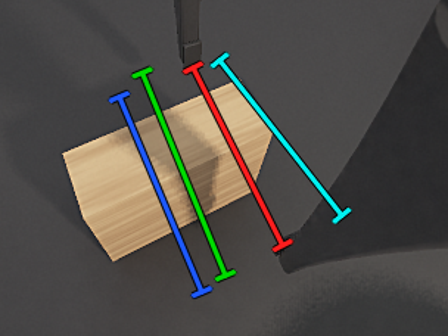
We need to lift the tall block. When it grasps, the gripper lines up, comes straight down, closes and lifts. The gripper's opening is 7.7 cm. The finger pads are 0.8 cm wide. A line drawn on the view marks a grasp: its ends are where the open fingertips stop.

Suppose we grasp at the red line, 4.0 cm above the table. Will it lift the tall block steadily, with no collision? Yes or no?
Yes
